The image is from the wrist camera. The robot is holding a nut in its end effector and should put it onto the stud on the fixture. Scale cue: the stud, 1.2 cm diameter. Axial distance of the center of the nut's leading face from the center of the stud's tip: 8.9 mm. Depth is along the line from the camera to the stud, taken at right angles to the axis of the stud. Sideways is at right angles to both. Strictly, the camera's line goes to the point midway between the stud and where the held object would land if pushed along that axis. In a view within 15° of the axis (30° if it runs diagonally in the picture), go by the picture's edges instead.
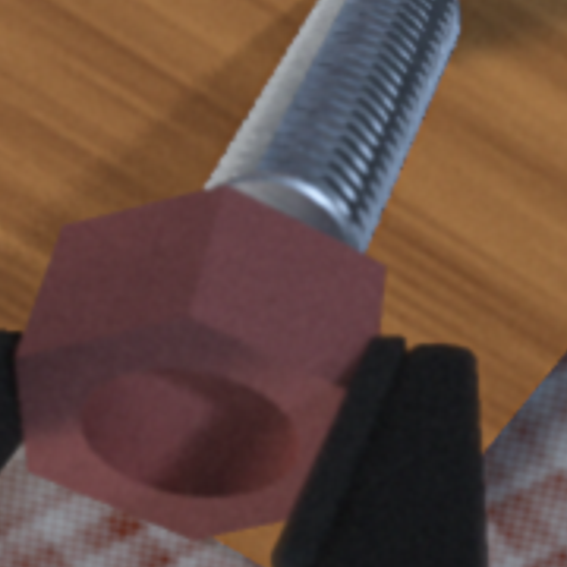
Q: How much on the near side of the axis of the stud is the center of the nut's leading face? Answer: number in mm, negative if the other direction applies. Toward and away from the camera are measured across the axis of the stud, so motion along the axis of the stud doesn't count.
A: 1.5
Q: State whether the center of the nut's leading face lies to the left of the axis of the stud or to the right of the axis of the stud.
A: left
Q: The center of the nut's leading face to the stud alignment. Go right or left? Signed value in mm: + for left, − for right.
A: -1.0
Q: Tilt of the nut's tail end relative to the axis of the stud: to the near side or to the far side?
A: far side
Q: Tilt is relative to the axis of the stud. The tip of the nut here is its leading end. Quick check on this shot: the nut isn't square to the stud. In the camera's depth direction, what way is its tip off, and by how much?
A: Toward the camera, 16°
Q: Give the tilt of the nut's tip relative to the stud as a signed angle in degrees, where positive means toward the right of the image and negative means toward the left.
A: -10°
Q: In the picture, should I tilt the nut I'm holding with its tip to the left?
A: No
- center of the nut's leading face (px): (226, 300)
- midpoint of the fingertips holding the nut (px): (202, 381)
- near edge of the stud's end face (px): (303, 187)
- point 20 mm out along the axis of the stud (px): (177, 428)
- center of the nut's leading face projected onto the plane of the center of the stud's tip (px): (264, 229)
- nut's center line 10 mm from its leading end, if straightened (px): (177, 391)
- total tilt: 19°
